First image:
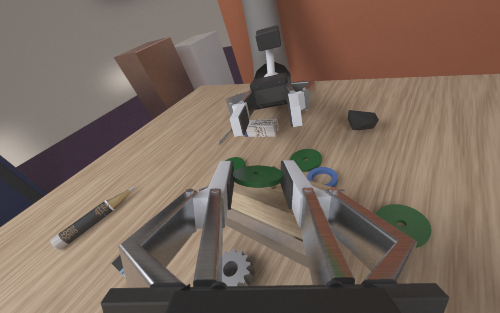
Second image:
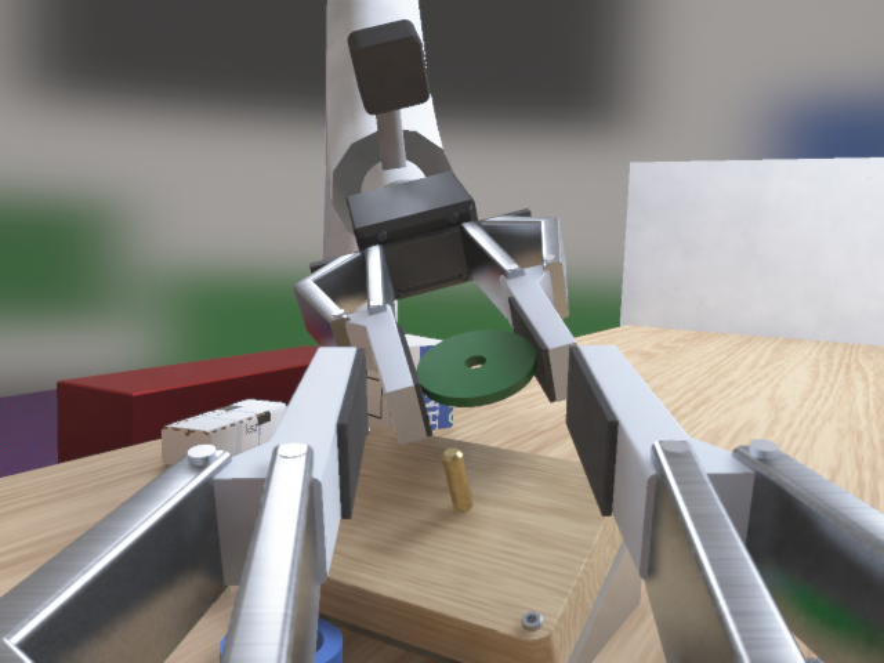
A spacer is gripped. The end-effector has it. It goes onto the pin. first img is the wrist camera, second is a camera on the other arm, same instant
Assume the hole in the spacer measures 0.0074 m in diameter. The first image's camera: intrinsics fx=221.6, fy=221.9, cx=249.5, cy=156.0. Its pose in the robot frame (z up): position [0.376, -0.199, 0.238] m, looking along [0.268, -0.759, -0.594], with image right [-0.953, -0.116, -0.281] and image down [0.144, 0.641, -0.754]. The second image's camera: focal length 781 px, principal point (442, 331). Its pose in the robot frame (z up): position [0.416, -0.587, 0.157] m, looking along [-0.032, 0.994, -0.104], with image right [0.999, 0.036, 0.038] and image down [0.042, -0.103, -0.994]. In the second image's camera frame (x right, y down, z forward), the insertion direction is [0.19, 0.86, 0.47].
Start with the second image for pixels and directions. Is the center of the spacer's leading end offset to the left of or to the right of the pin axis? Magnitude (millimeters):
13.7 mm right
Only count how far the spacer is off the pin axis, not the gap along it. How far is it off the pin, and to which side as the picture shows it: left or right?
13.7 mm to the right
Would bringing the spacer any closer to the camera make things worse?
No
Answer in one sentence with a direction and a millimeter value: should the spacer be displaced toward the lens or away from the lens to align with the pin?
It should be displaced 36.2 mm toward the lens.
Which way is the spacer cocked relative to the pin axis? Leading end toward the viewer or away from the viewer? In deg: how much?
2.2 degrees away
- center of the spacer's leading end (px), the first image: (257, 177)
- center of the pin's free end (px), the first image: (273, 167)
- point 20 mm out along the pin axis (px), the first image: (274, 147)
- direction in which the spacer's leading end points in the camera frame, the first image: [0.01, 0.96, 0.26]
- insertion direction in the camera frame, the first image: [0.01, 0.95, 0.30]
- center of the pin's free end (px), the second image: (450, 452)
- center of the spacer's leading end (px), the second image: (477, 371)
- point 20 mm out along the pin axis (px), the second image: (438, 397)
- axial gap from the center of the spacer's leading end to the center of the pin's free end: 3.7 mm
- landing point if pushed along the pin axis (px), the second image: (479, 380)
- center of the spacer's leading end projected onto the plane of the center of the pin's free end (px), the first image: (257, 182)
